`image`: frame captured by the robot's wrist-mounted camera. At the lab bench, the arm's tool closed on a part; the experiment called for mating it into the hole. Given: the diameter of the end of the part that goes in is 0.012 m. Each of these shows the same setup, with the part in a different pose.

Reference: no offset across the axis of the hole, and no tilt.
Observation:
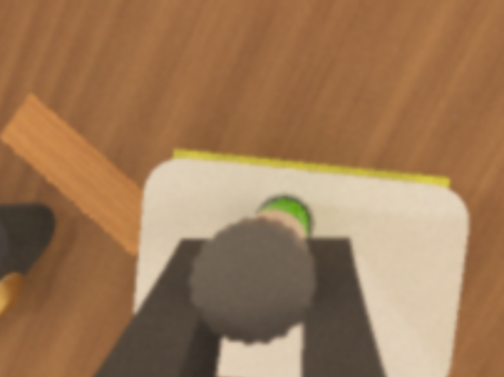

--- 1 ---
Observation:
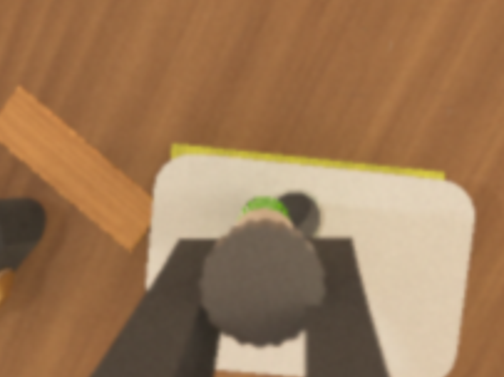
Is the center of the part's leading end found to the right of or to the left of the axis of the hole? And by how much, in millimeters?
left, 7.8 mm
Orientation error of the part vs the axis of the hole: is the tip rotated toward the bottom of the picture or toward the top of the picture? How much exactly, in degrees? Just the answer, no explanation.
0.0 deg
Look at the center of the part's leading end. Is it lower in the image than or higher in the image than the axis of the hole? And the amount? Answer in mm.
lower, 0.2 mm
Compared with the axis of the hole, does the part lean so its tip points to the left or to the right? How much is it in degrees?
0.0 deg
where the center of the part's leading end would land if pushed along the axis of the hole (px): (263, 218)
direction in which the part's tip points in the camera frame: [-0.05, -0.12, 0.99]

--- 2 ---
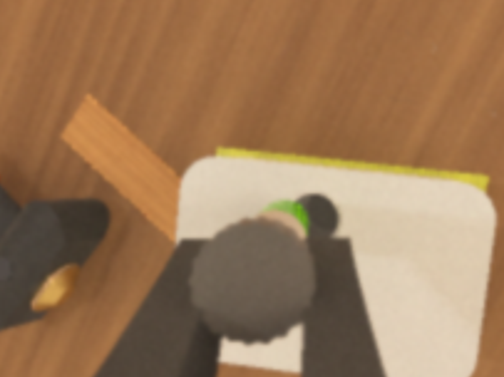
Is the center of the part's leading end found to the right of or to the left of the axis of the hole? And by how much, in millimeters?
left, 6.4 mm
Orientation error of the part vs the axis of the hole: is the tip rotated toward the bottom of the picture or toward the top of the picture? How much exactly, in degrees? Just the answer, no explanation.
down, 0.2 deg
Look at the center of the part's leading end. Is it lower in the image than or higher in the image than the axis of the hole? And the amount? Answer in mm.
lower, 0.6 mm
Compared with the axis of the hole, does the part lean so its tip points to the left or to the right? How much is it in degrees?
left, 6.1 deg
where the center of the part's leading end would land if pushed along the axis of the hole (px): (288, 220)
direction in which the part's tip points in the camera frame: [0.02, -0.11, 0.99]

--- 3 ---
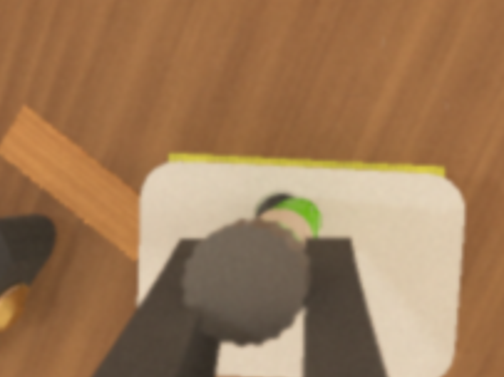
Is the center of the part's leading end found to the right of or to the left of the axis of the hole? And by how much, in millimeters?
right, 4.1 mm
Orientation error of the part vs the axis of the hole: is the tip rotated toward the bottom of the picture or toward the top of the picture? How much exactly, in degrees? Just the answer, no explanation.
up, 0.3 deg
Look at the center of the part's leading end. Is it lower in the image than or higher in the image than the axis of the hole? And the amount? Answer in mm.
lower, 0.1 mm
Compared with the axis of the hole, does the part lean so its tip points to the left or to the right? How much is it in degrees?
right, 2.6 deg
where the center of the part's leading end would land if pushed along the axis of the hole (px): (298, 220)
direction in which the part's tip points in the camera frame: [0.07, -0.12, 0.99]

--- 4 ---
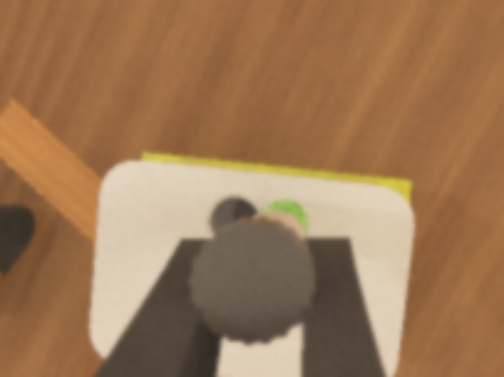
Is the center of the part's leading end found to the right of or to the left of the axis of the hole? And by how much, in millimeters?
right, 13.1 mm
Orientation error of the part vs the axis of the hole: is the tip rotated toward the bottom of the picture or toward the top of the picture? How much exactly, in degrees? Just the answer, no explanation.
up, 0.6 deg
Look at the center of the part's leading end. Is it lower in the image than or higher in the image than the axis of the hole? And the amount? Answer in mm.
higher, 0.3 mm
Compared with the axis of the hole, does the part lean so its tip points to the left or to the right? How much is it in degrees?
left, 2.1 deg
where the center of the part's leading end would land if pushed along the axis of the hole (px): (285, 221)
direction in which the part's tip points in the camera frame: [0.02, -0.11, 0.99]

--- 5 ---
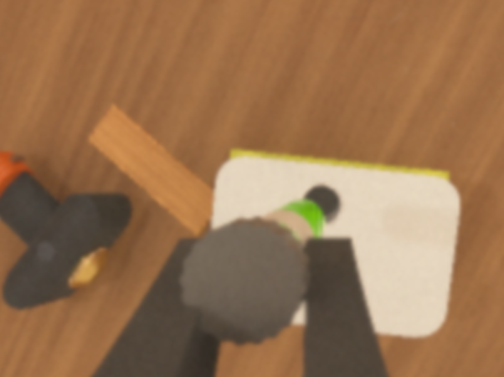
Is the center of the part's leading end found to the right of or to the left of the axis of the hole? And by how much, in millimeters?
left, 4.3 mm
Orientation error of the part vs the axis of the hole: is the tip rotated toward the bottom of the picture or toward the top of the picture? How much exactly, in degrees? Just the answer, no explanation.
0.0 deg
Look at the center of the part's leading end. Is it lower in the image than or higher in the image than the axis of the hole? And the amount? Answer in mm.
lower, 1.2 mm
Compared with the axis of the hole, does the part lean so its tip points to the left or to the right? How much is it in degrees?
right, 1.9 deg
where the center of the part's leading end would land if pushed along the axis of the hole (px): (308, 208)
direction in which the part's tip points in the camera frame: [0.08, -0.11, 0.99]

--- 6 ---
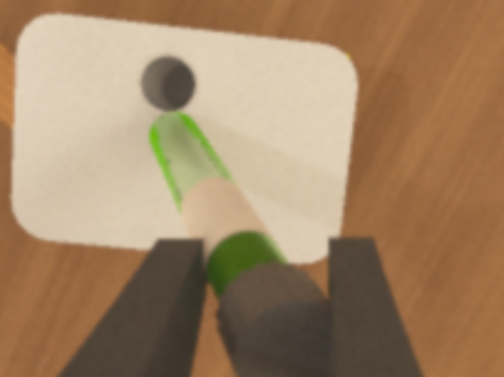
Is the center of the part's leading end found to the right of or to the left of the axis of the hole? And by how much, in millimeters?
right, 1.6 mm
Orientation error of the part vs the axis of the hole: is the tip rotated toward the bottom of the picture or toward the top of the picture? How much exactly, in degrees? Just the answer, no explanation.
up, 14.2 deg
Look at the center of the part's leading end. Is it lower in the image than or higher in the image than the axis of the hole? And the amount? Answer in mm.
lower, 12.0 mm
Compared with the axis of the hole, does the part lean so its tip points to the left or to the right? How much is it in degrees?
left, 14.2 deg
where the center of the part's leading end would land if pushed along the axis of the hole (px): (176, 134)
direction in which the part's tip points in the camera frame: [-0.30, -0.41, 0.86]

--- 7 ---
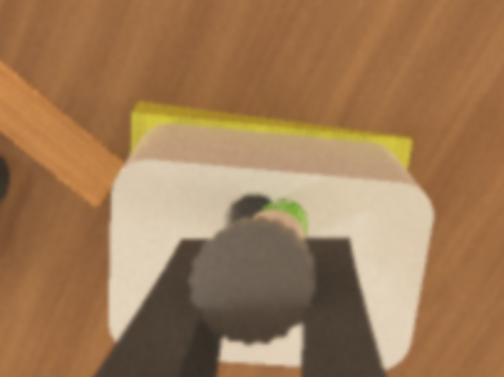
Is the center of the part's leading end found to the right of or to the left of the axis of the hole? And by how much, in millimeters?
right, 7.4 mm
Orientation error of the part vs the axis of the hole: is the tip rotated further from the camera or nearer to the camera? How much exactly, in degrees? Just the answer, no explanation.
further, 14.7 deg
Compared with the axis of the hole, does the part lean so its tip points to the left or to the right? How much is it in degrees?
right, 3.8 deg
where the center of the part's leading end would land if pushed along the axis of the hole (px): (283, 218)
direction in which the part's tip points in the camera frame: [0.02, -0.11, 0.99]
